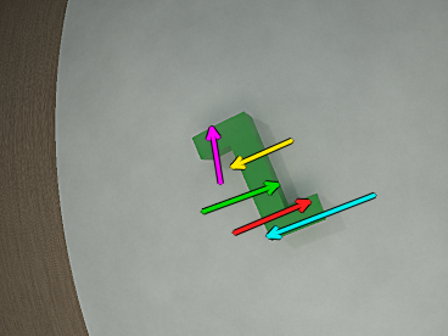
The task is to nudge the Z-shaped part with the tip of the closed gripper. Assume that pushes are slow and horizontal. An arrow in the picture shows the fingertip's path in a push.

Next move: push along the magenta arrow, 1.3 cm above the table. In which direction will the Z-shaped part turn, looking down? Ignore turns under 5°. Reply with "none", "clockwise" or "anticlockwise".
clockwise
